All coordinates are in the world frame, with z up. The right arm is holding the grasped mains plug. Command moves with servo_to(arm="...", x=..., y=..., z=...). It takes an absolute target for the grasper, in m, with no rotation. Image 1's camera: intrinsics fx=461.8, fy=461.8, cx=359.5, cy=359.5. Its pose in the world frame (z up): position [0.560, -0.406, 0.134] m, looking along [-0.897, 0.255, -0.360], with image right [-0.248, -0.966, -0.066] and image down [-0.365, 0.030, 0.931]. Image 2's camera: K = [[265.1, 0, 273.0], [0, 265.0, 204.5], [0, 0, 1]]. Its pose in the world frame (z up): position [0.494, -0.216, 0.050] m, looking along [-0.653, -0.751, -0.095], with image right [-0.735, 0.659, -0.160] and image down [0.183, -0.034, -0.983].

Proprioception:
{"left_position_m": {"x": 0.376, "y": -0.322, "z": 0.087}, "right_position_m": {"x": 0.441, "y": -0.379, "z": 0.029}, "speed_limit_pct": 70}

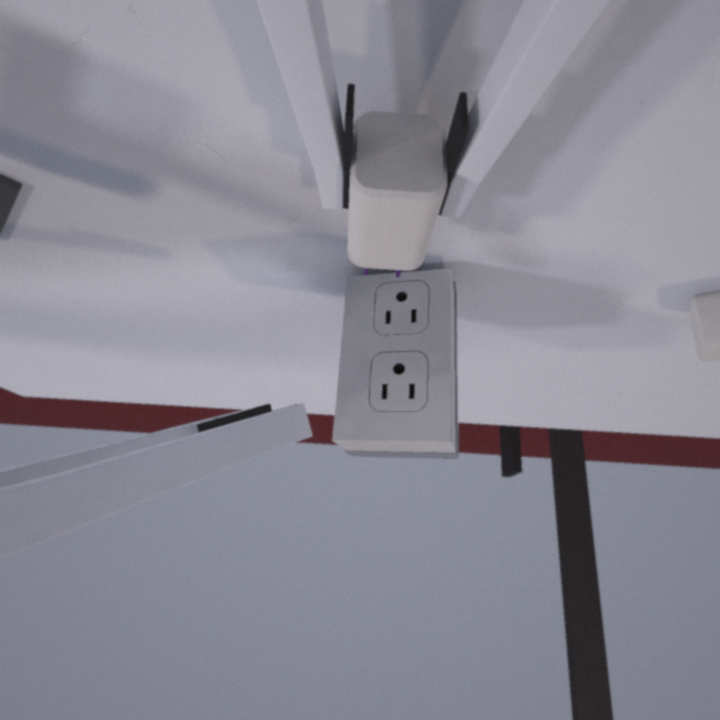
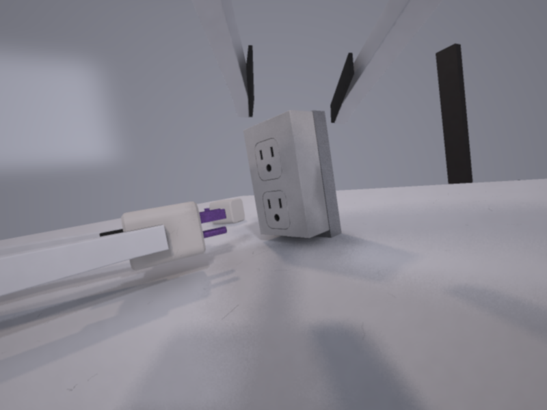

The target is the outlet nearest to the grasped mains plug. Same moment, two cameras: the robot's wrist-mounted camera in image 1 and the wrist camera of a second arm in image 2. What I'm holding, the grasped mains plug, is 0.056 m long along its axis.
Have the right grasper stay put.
servo_to(arm="right", x=0.441, y=-0.379, z=0.029)
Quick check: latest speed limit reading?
70%
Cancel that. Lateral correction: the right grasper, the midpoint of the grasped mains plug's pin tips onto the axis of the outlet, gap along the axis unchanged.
servo_to(arm="right", x=0.441, y=-0.379, z=0.027)
